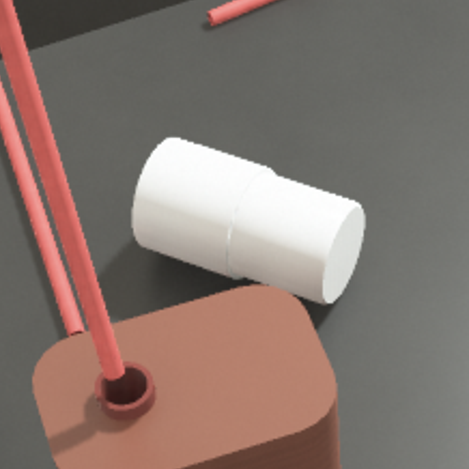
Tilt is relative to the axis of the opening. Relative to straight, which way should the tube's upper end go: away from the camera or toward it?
Its upper end should go toward the camera.
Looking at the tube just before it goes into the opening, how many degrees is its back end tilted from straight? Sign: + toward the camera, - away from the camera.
-20°
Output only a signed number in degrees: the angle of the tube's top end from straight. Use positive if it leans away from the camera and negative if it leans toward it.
20
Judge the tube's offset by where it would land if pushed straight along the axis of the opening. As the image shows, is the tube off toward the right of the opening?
No
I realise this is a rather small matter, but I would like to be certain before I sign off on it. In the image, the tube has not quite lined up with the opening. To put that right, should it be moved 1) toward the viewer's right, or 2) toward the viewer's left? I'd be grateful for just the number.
1
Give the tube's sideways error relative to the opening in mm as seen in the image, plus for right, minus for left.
-1 mm
